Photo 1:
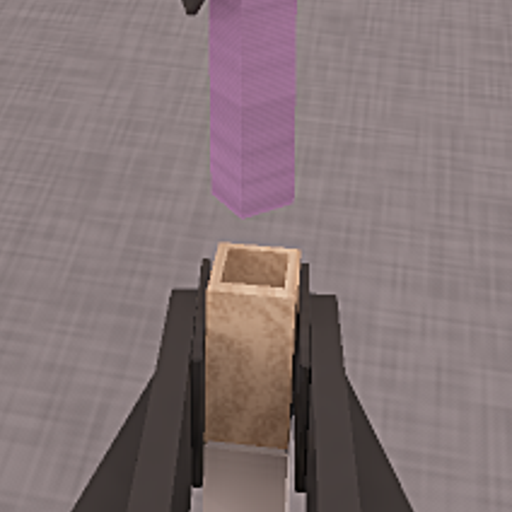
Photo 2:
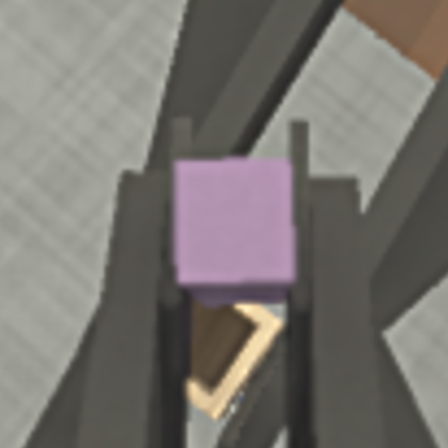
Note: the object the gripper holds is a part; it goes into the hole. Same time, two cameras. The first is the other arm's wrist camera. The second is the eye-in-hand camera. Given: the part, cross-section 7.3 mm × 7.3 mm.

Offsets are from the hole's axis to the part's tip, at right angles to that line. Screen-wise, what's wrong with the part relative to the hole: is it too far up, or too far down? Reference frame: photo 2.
It's too far up on the screen.

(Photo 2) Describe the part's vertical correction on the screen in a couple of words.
Move it down

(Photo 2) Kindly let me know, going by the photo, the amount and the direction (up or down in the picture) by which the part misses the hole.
Up, 5.8 mm

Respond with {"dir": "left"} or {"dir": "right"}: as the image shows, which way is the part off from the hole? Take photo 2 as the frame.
{"dir": "right"}
